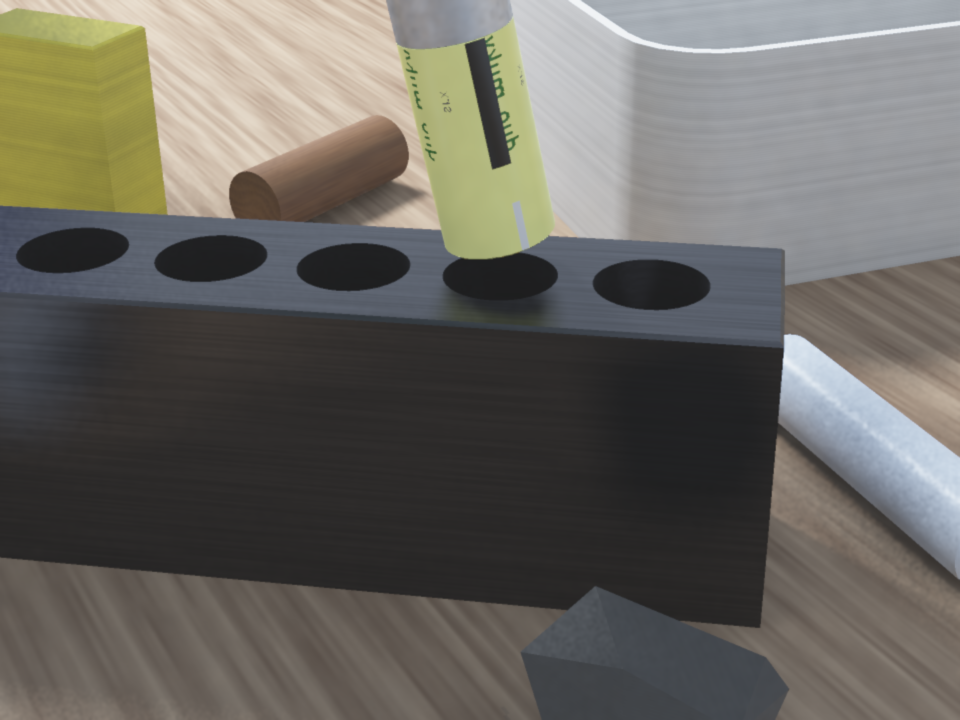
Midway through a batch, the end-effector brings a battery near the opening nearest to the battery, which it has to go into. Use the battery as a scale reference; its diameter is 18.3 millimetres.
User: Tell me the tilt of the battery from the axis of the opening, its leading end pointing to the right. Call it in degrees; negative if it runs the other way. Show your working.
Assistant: Leading end at [500, 235]
30 mm back along its center line: [461, 59]
If it were straight, that would be at [498, 55]
The difference has a component of 37.1 px to the left
At about 6.52 px/mm, that's 37.1 / 6.52 = 5.7 mm
Its rear end leans asin(5.7 / 30) = 11° that way, so its leading end points to the right
So: 11
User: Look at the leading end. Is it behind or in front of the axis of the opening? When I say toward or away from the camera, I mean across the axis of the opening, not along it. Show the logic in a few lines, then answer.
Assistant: Leading end at [500, 235], opening at [500, 275]
Gap along the axis ≈ 5.3 mm
Pushed straight in, it lands at [500, 264]
Its miss has a component of 10.4 px away from the viewer
Scale that way ≈ 2.61 px/mm
Offset = 10.4 / 2.61 = 4.0 mm
So: behind
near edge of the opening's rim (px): [500, 300]
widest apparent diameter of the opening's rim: 116 px
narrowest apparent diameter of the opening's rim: 49 px
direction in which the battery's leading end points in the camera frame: [0.21, 0.86, 0.46]
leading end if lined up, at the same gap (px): [499, 245]
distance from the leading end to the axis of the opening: 4.0 mm
